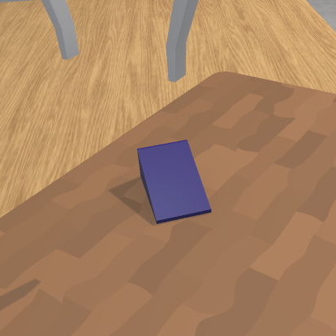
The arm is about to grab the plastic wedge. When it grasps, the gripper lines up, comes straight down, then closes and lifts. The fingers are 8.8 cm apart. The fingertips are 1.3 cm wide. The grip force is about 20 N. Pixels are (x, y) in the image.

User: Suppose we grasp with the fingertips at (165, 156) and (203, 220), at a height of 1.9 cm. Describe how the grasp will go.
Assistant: A finger hits the plastic wedge on the way in.
